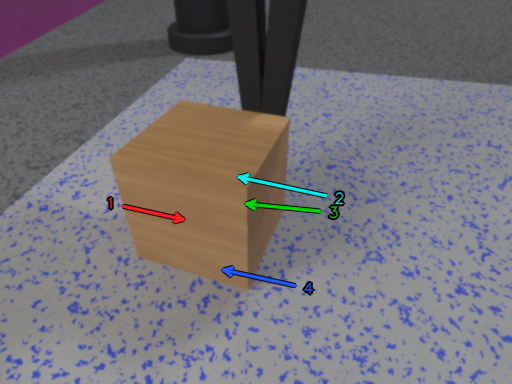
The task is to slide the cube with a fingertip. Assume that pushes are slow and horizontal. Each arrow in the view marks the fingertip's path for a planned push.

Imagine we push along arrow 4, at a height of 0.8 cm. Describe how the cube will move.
It slides, and turns clockwise by about 30° (seen from above).
